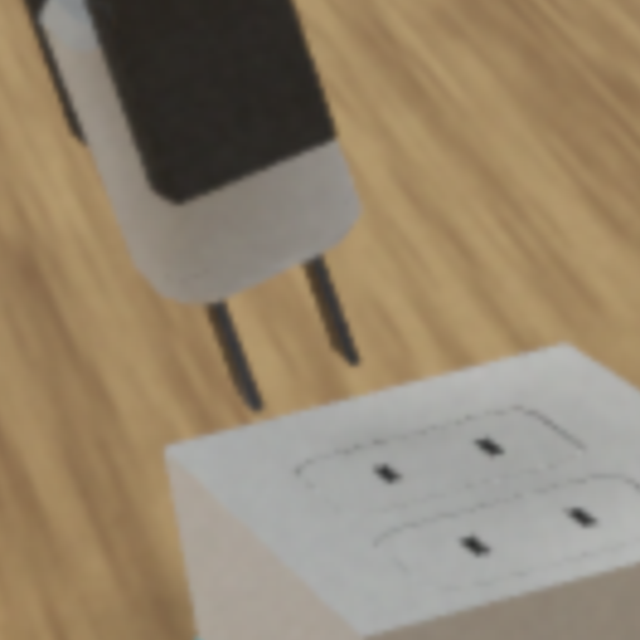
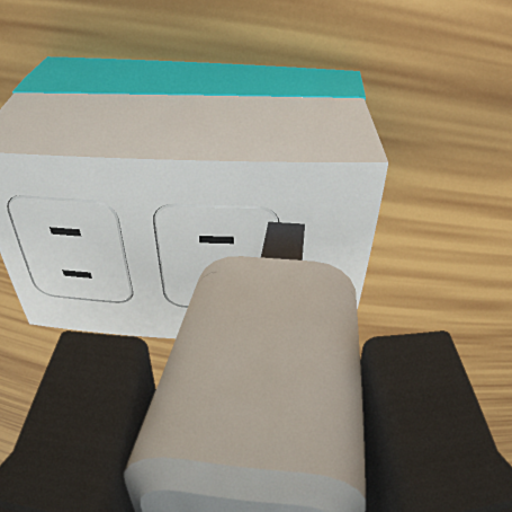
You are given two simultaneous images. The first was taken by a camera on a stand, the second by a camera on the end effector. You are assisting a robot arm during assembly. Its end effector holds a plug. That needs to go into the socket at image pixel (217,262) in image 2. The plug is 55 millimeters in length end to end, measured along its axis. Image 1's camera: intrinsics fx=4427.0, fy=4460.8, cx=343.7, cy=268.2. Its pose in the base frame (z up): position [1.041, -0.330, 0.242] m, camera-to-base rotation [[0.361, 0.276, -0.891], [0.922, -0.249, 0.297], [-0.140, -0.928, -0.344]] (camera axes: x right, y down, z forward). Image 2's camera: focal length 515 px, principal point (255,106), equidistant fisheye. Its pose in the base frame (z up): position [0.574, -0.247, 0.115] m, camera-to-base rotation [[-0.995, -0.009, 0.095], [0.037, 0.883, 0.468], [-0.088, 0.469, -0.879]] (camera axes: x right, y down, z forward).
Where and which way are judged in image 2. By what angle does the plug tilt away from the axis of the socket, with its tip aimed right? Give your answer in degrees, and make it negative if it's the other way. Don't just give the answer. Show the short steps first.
Tip at (285,256)
30 mm back along its center line: (267,379)
If it were straight, that would be at (293,405)
The difference has a component of 28.4 px left
At about 7.56 px/mm, that's 28.4 / 7.56 = 3.8 mm
Its tail end leans asin(3.8 / 30) = 7° that way, so its tip points right
=> 7
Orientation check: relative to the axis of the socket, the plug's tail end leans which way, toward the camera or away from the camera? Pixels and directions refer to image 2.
toward
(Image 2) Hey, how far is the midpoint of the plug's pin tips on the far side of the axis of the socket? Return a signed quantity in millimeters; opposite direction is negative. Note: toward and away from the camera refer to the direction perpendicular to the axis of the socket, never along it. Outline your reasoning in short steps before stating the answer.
Image 2: tip at (285,256), socket at (217,262)
Image 1: tip at (300,381), socket at (438,460)
Let g be the gap along the axis, d the offset away from image 2's camera, and s the offset to the right in image 2
s ≈ 12.8 mm
In image 2 it looks -2.0 mm out along the axis: 0.72 g + 0.7 d - 0.06 s = -2.0
In image 1 it looks -14.5 mm across the axis (right is positive): 0.96 d - 0.27 s = -14.5
Solving: g = 9.5 mm, d = -11.5 mm
=> -11.5
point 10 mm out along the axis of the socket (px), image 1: (424,378)
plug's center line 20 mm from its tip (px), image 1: (246,235)
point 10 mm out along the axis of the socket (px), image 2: (214,298)
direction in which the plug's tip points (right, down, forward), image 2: [0.12, -0.29, 0.95]
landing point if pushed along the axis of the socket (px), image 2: (283,221)
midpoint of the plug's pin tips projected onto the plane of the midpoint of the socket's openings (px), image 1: (313,457)
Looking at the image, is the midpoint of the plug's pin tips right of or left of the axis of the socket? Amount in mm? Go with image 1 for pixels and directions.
left, 14.4 mm
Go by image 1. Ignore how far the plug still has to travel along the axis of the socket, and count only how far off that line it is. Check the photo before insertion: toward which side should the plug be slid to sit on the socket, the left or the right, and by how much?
The right, 14.4 mm
